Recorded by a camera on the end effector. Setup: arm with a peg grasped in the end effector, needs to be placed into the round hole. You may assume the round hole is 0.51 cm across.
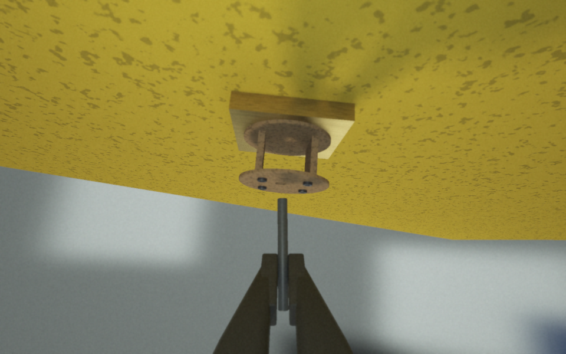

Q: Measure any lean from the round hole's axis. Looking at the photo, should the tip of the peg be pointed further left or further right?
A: It should be pointed further right.
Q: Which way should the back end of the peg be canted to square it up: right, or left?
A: It should be canted left.
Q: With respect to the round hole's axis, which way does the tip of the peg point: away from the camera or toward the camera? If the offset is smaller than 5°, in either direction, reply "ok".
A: ok
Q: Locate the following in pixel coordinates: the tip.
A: (282, 198)
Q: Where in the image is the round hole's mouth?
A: (280, 183)
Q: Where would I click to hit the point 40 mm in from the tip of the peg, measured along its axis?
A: (283, 297)
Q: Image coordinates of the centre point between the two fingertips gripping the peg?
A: (283, 262)
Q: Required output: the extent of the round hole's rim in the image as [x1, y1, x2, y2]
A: [275, 182, 286, 184]
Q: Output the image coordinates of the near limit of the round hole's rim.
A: (280, 182)
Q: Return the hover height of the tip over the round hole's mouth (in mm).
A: 8 mm
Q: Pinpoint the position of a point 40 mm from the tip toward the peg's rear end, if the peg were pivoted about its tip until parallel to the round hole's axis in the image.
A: (274, 297)
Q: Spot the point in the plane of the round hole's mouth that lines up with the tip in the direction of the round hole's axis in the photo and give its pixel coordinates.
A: (283, 181)
